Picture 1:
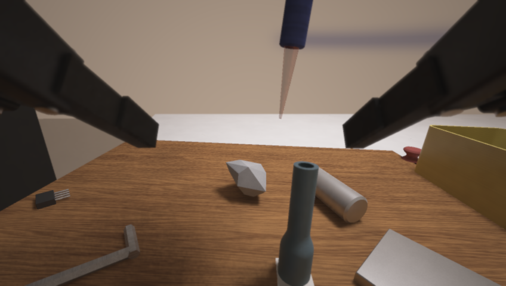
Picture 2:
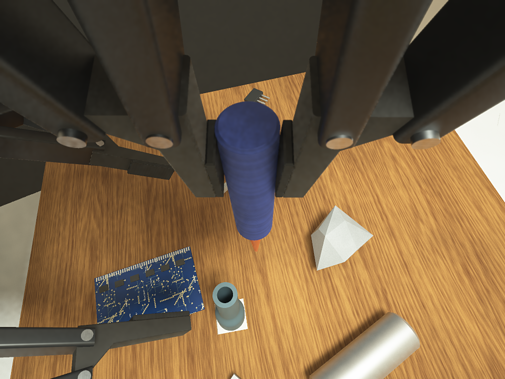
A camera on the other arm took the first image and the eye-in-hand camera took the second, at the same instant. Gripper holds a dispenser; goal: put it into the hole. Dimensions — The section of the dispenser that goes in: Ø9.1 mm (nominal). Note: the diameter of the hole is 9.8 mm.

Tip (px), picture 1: (280, 118)
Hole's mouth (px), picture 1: (306, 165)
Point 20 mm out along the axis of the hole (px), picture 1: (309, 133)
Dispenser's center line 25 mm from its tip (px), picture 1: (286, 80)
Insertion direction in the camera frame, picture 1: [-0.05, 0.97, 0.24]
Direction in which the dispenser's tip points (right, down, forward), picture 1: [-0.12, 0.95, 0.29]
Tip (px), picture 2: (256, 250)
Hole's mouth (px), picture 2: (225, 294)
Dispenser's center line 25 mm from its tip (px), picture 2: (255, 237)
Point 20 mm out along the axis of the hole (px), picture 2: (222, 286)
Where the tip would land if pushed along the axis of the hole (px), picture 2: (255, 263)
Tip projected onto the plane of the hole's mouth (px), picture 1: (277, 153)
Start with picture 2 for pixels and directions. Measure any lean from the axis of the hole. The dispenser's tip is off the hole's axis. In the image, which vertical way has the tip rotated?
Up
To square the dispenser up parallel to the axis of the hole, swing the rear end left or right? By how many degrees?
2° right
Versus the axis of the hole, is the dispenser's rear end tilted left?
Yes
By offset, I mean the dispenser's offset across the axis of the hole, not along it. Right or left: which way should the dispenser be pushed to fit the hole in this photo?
It should be pushed to the left.
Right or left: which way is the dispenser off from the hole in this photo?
It's off to the right.
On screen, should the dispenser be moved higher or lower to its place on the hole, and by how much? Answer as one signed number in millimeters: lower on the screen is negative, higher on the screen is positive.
-19.2 mm
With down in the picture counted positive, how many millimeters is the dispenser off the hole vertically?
-19.2 mm
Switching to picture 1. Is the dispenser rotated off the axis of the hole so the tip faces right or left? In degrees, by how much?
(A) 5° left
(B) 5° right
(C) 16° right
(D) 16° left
A
